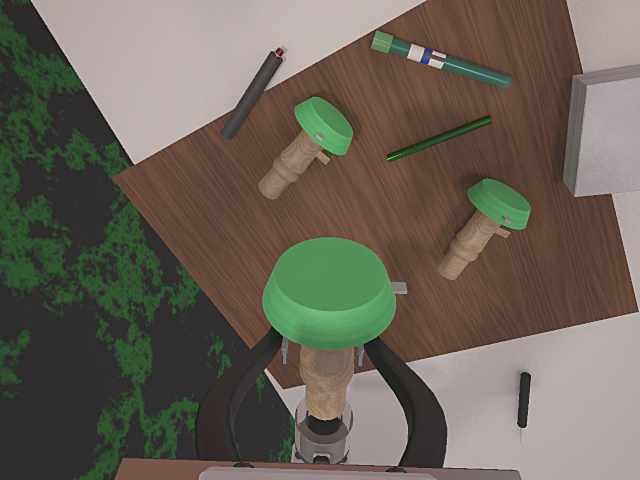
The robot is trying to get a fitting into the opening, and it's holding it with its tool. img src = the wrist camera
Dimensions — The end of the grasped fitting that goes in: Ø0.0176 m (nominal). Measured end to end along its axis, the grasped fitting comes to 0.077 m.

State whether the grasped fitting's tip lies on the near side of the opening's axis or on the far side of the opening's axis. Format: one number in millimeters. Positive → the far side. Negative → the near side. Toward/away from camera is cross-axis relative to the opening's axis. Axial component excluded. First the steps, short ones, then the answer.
Tip at (325, 402), opening at (324, 416)
Gap along the axis ≈ 19.3 mm
Pushed straight in, it lands at (323, 425)
Its miss has a component of 9.5 px to the near side
Scale that way ≈ 1.99 px/mm
Offset = 9.5 / 1.99 = 4.8 mm
Final answer: -4.8
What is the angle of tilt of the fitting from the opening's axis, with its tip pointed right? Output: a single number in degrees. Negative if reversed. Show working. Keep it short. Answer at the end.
Tip at (325, 402)
50 mm back along its center line: (328, 325)
If it were straight, that would be at (330, 325)
The difference has a component of 2.6 px left
At about 2.7 px/mm, that's 2.6 / 2.7 = 1.0 mm
Its back end leans asin(1.0 / 50) = 1° that way, so its tip points right
Final answer: 1
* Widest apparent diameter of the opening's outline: 37 px
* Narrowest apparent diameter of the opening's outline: 35 px
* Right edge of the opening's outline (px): (342, 417)
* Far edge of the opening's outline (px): (325, 399)
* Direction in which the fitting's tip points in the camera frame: [-0.01, 0.80, 0.60]
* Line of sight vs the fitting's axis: 32°
